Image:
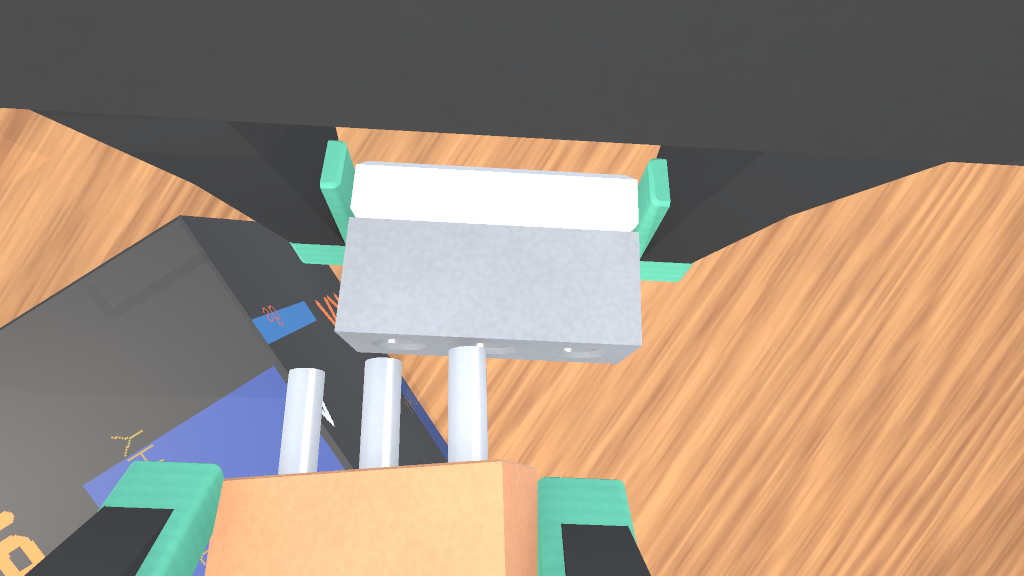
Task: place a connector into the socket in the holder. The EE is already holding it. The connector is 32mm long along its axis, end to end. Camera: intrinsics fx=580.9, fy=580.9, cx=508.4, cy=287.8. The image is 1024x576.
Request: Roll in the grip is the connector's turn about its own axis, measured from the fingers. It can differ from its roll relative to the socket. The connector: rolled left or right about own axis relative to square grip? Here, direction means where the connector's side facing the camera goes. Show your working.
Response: Across its leading end, its midline runs from [294, 373] to [483, 349]
Square in the fingers, that would run from [274, 364] to [490, 359]
So it's rolled about 21° left
=> left
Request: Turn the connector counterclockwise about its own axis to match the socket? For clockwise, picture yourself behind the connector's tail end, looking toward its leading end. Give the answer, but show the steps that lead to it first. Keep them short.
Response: Across its leading end, its midline runs from [294, 373] to [483, 349]
Matched to the socket, that would run from [275, 364] to [490, 359]
So it's rolled about 21° counterclockwise
=> no
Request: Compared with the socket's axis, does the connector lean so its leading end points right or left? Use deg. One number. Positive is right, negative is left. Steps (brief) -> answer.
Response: Leading end at [383, 362]
20 mm back along its center line: [376, 524]
If it were straight, that would be at [367, 523]
The difference has a component of 10.4 px right
At about 8.38 px/mm, that's 10.4 / 8.38 = 1.2 mm
Its tail end leans asin(1.2 / 20) = 3° that way, so its leading end points left
=> -3
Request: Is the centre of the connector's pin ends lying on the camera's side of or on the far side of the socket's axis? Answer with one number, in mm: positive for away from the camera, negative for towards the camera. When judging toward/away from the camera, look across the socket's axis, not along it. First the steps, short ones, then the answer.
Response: Leading end at [383, 362], socket at [488, 349]
Gap along the axis ≈ 2.3 mm
Pushed straight in, it lands at [385, 345]
Its miss has a component of 2.6 px away from the camera
Scale that way ≈ 1.41 px/mm
Offset = 2.6 / 1.41 = 1.8 mm
=> 1.8
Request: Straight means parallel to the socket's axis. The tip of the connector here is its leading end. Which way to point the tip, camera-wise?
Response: Toward the camera.
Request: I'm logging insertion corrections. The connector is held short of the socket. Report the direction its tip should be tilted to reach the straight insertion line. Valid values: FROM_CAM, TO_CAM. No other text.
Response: TO_CAM
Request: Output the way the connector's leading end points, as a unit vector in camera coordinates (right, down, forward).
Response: [-0.04, -0.93, 0.37]
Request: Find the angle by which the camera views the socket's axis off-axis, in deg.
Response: 79
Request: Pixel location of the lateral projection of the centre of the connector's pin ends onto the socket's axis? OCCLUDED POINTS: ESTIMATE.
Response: [488, 366]
